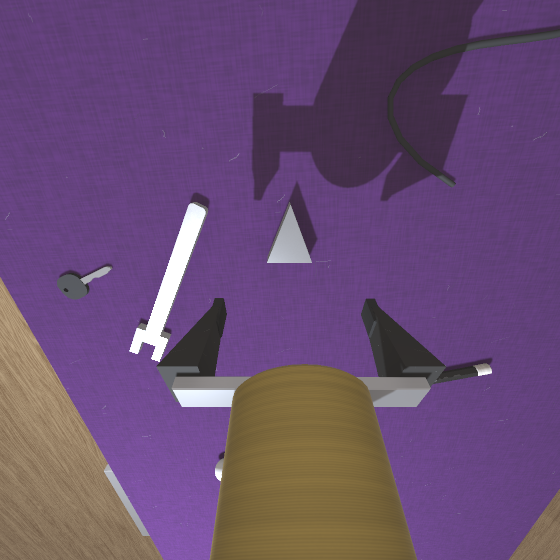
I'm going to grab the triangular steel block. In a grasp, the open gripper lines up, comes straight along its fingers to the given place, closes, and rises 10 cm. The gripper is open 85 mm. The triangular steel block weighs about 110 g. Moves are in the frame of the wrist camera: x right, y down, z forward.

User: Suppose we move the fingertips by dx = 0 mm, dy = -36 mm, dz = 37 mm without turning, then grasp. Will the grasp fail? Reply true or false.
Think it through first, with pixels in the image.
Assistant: Open fingertips: (236, 254) and (347, 255)
Their height above the table: 23 mm
Way in: clear.
Between the pads: nothing. They close 4 mm short of it.
Answer: true
